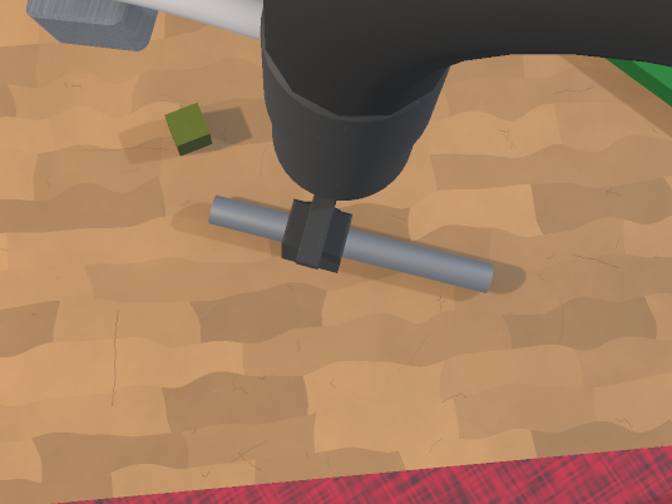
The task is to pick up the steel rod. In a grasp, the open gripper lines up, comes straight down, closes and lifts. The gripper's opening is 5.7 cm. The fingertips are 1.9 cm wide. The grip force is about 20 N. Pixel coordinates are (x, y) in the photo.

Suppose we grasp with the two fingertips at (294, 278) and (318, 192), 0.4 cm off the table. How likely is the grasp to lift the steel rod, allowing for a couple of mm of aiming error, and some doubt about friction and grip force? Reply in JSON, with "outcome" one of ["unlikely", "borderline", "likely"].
{"outcome": "likely"}
